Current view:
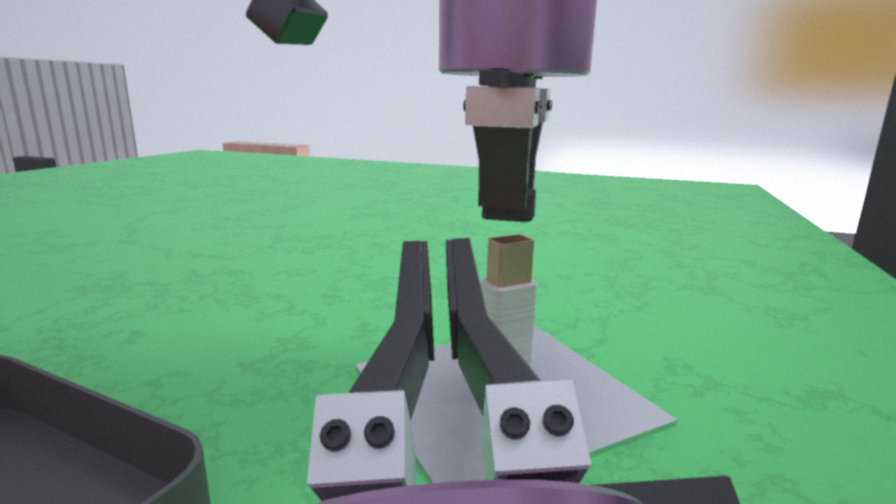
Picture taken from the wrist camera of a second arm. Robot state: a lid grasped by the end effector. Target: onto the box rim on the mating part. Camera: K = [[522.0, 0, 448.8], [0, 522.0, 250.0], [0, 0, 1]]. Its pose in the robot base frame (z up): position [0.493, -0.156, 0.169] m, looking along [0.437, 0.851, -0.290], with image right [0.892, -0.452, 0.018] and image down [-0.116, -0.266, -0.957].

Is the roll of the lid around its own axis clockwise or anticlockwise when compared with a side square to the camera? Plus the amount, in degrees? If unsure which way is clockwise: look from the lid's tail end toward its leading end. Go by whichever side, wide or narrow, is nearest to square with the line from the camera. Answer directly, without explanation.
Clockwise, 10°

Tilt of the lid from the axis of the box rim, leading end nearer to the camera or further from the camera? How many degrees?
Further, 1°

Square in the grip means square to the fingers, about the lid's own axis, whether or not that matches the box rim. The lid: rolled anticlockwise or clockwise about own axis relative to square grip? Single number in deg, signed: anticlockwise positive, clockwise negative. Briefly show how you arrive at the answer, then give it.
Across its leading end, its midline runs from (483, 215) to (533, 218)
Square in the fingers, that would run from (483, 215) to (533, 218)
So it's rolled about 0°
Answer: 0

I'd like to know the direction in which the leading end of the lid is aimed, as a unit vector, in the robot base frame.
[0.03, 0.01, -1.00]

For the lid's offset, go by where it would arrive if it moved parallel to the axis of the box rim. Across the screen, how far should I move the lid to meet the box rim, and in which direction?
2.0 mm to the right

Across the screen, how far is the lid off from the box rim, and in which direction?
2.0 mm to the left

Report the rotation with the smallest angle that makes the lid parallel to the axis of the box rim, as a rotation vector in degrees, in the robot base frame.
[-1, 2, 0]

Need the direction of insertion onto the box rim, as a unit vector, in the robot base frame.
[0.00, 0.00, -1.00]

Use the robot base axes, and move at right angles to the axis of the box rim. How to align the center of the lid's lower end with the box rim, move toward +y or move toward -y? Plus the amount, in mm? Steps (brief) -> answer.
Move to the right ≈ 2.0 mm, along [0.83, -0.56, 0.00]
Move further from the camera ≈ -1.1 mm, along [0.56, 0.83, 0.00]
y: 2.0 × -0.56 + -1.1 × 0.83 = -2.0 mm
Answer: -y, 2.0 mm

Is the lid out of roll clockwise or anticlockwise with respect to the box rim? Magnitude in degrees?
Clockwise, 43°

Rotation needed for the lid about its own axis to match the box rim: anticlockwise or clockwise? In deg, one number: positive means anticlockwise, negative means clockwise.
43

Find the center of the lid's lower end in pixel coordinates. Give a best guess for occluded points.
(508, 216)

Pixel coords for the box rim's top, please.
(511, 239)

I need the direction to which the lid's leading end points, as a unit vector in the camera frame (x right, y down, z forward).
[0.01, 0.95, 0.31]

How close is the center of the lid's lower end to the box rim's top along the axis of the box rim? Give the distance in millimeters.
11.8 mm

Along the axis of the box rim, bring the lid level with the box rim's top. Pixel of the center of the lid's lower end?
(507, 238)
